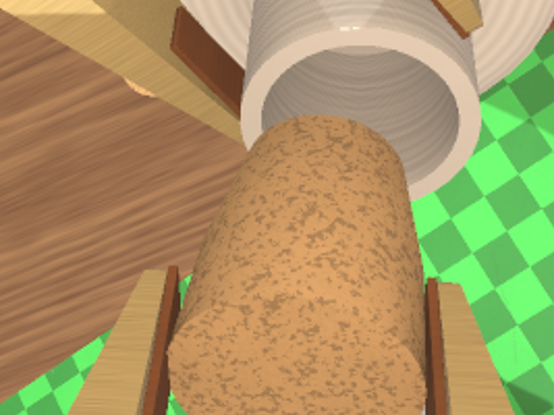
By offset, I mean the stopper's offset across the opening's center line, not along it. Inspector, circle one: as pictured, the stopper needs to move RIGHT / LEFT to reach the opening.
Right
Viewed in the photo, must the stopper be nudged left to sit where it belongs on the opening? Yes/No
No
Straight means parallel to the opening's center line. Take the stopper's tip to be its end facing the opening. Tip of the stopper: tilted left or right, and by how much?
Right by 4°
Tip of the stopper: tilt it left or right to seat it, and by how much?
Left by 4°
